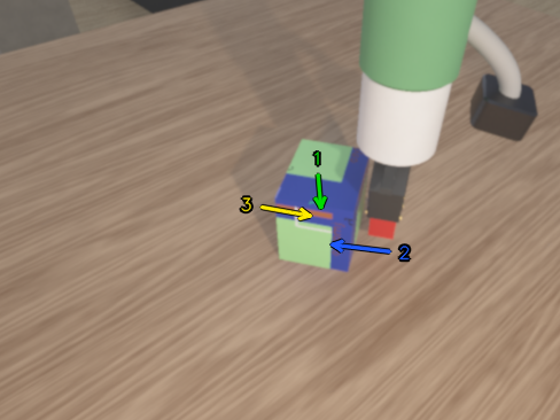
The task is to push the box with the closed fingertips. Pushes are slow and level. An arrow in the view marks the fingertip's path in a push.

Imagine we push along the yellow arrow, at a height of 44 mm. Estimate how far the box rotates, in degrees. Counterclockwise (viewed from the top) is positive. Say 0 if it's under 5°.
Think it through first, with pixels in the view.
The push goes from (262, 207) to (309, 215).
In the view, it goes mostly right.
The center of mass is at (324, 204).
The push's line passes below the center of mass.
Pushing right, below the center of mass, turns it counterclockwise.
Answer: 15
